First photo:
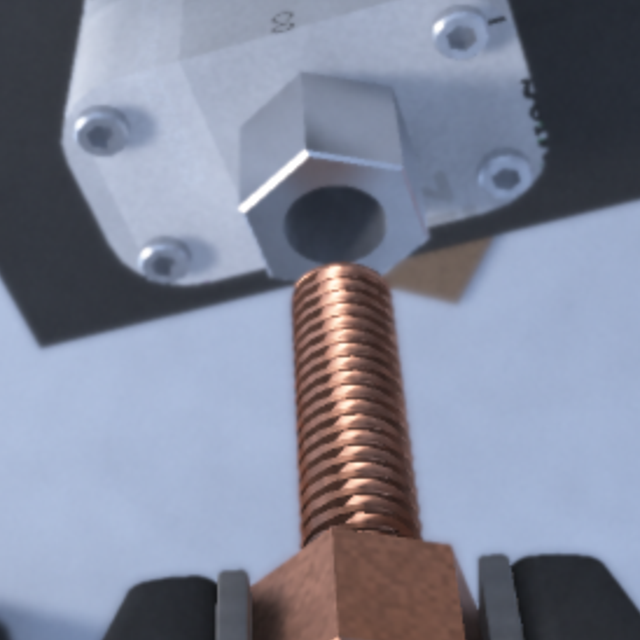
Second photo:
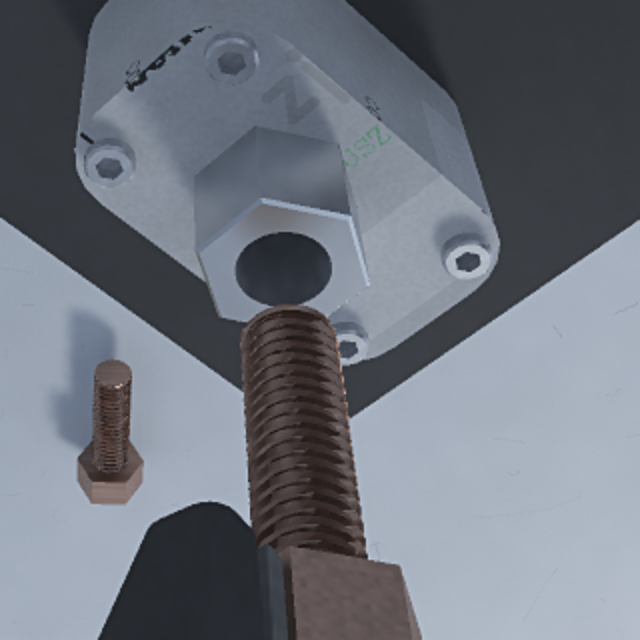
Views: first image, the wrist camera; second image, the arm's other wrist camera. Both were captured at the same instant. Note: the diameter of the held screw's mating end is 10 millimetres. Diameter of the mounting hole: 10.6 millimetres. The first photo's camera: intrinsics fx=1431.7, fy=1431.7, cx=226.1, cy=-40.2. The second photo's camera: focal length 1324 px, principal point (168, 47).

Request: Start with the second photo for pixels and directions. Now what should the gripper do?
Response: It's lined up and straight, so push it straight in.
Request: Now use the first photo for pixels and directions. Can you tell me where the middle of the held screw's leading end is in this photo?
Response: (341, 297)
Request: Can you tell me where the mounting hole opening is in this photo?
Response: (335, 225)
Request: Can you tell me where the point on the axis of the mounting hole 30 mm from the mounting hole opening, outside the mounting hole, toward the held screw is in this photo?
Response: (355, 467)
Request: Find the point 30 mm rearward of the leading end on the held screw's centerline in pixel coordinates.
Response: (364, 576)
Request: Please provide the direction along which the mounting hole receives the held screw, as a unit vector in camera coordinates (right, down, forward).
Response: [0.01, -0.51, 0.86]
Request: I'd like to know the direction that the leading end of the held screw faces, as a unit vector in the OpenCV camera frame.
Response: [0.01, -0.51, 0.86]
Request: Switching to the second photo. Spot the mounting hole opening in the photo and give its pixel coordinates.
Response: (283, 270)
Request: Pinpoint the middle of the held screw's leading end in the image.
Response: (288, 337)
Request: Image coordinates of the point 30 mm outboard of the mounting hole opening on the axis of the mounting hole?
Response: (305, 492)
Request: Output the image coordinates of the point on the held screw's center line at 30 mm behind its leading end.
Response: (313, 594)
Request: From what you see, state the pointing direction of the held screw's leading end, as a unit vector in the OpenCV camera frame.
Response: [0.01, -0.51, 0.86]
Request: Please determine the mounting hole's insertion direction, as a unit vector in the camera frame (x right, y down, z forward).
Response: [0.01, -0.51, 0.86]
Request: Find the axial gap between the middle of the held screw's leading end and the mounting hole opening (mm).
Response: 10.4 mm
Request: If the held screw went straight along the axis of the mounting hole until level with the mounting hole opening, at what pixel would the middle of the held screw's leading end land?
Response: (282, 270)
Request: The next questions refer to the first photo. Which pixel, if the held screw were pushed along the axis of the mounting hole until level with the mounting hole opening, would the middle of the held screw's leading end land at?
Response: (335, 224)
